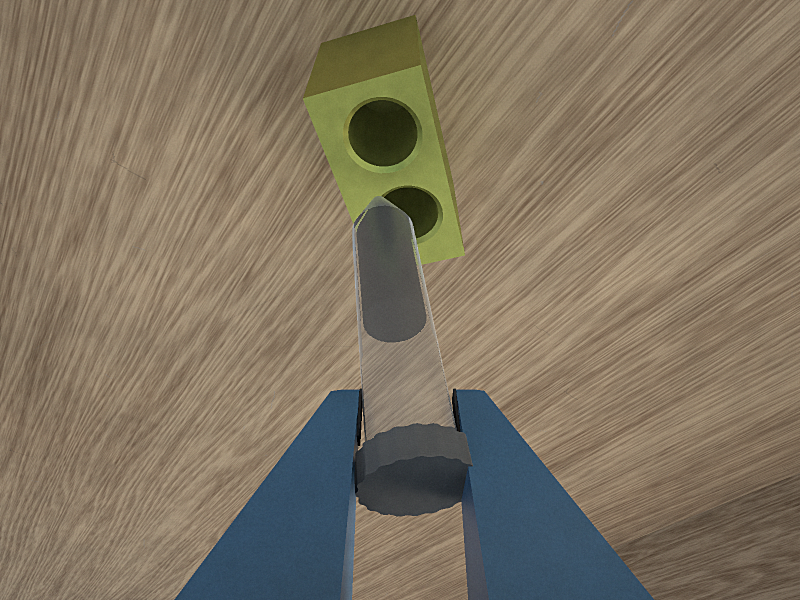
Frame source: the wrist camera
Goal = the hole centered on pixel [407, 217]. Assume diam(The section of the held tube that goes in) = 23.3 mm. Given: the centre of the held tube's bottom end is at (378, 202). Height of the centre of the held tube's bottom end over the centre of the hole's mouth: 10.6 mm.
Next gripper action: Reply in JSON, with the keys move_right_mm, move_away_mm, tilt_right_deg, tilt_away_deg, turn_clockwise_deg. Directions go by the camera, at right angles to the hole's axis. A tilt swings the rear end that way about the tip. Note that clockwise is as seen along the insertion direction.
{"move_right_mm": 12.2, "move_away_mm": 14.0, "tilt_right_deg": -6, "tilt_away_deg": 0, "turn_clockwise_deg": 0}
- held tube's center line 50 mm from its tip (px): (389, 283)
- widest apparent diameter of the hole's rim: 62 px
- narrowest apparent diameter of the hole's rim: 52 px
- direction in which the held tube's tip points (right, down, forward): [-0.11, -0.69, 0.71]
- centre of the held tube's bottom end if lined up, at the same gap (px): (408, 231)
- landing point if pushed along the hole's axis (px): (379, 188)
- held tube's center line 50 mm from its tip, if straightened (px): (375, 283)
